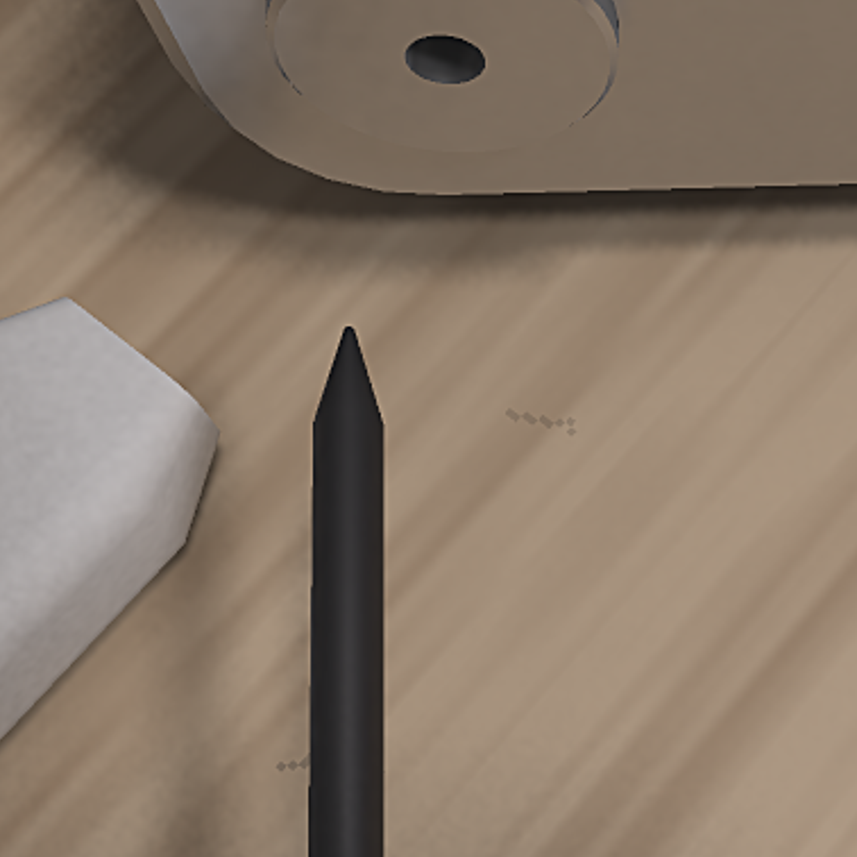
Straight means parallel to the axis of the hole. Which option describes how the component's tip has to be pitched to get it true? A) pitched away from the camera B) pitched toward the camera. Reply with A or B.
A

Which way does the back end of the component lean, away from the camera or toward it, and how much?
Away from the camera, 2 degrees.

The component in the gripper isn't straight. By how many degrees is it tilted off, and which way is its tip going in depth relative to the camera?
2°, tip toward the camera

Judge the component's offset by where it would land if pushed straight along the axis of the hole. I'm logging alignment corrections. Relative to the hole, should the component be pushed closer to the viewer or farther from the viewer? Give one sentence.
It should be pushed closer to the viewer.

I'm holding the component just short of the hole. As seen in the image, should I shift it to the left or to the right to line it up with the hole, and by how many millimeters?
To the right, 4 mm

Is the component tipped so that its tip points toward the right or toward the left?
Its tip points toward the left.

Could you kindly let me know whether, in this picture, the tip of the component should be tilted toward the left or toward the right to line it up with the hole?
The tip should be tilted toward the right.
